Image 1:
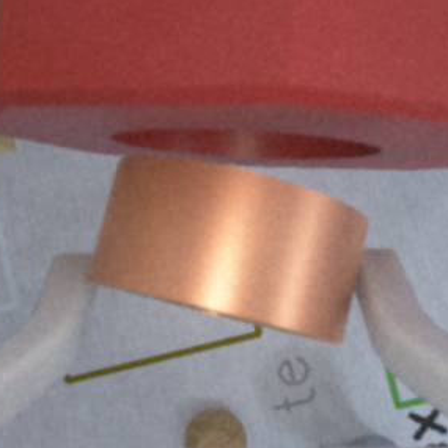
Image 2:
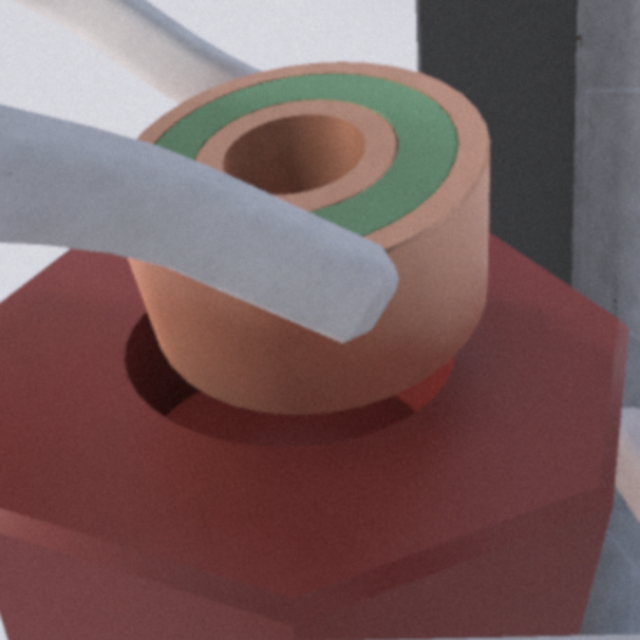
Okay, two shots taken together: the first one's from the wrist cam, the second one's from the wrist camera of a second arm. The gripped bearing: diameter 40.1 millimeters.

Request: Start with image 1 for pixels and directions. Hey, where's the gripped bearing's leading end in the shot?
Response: (242, 195)
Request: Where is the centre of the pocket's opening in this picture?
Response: (244, 146)
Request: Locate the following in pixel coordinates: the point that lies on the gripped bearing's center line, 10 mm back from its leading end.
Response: (226, 257)
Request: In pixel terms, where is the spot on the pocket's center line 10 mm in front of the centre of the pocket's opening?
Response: (240, 211)
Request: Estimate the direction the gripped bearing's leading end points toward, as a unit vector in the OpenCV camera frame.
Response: [0.24, -0.96, 0.15]
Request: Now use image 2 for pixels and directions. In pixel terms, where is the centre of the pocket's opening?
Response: (288, 340)
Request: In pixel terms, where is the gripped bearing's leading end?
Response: (316, 287)
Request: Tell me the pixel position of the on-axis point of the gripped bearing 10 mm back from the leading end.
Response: (305, 220)
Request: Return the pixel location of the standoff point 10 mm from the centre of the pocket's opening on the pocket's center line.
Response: (286, 270)
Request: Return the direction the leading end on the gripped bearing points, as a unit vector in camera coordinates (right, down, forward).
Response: [0.16, 0.71, 0.69]
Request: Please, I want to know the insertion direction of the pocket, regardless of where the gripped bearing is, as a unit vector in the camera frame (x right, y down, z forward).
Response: [0.03, 0.84, 0.55]
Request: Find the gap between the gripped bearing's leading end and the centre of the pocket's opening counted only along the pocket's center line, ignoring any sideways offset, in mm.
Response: 7
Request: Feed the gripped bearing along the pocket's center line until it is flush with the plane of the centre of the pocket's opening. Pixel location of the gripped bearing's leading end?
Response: (316, 338)
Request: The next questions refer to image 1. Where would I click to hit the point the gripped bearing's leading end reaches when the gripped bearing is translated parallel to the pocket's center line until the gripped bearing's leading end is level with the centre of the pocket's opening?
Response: (244, 148)
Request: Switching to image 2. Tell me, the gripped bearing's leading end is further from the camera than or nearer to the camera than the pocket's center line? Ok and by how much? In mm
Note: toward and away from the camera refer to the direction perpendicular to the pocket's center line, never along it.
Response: 0 mm
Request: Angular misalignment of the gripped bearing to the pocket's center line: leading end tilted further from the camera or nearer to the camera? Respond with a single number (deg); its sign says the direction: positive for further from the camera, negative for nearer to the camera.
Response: 11
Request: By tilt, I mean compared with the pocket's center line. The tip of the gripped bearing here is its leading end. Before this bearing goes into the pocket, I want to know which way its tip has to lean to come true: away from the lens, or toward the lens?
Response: Toward the lens
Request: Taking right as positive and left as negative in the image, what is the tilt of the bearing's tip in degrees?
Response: 7°
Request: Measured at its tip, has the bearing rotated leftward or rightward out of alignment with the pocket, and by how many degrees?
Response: Rightward, 7°
